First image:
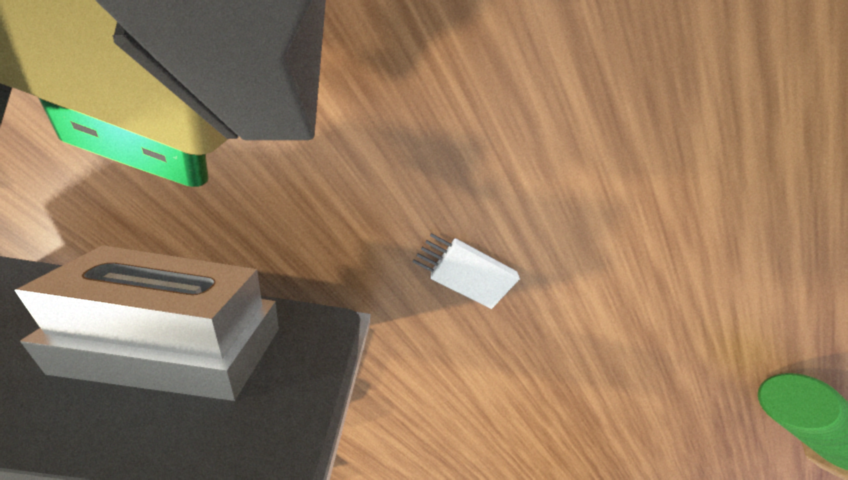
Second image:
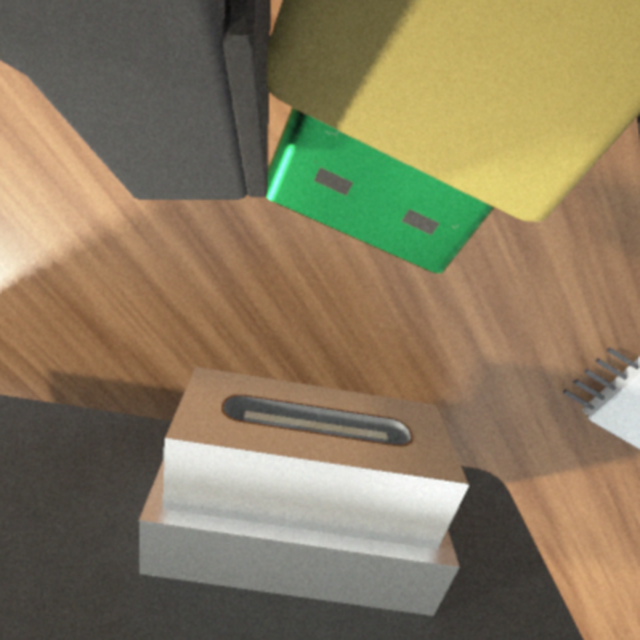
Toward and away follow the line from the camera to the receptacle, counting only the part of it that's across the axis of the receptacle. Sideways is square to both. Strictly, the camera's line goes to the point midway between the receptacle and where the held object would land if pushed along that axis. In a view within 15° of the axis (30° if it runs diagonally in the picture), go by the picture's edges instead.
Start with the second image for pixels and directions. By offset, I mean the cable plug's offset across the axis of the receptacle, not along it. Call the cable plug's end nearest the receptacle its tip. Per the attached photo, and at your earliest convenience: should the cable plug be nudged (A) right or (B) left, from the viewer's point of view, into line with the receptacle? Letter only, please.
A
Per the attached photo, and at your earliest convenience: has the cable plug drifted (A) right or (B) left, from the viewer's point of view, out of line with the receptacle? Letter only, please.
B
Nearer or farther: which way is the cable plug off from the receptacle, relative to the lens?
Farther
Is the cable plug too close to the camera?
No.
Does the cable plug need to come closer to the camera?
Yes.
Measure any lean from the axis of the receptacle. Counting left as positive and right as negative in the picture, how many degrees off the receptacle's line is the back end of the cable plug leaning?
-17°
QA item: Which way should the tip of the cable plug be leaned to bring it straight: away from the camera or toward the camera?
The tip should be leaned 13° toward the camera.
